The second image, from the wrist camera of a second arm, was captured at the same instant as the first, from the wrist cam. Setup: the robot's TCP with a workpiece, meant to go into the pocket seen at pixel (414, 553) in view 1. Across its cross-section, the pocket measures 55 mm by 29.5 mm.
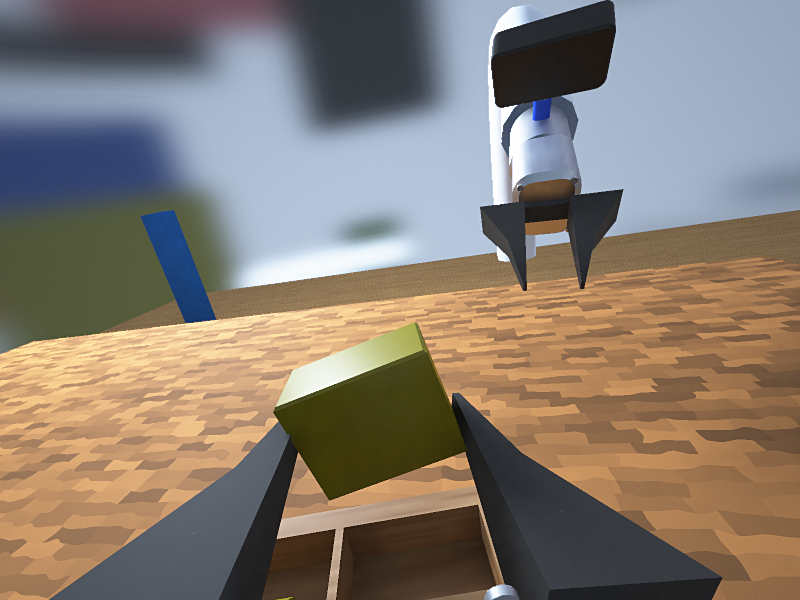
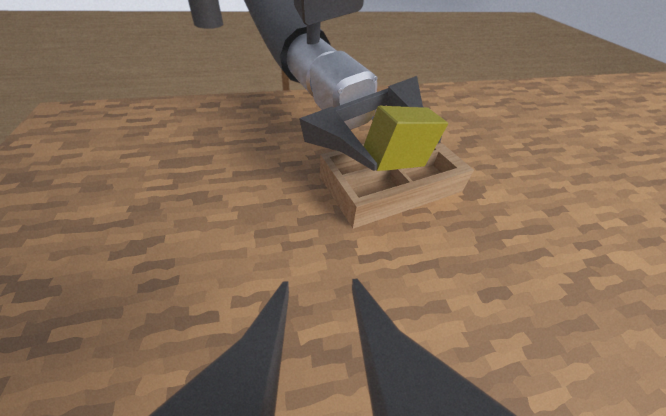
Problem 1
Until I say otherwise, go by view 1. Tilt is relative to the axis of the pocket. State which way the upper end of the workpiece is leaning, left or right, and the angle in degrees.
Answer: Left, 12 degrees
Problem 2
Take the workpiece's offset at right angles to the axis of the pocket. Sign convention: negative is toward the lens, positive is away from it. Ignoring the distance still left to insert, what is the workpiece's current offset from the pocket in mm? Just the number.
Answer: 15
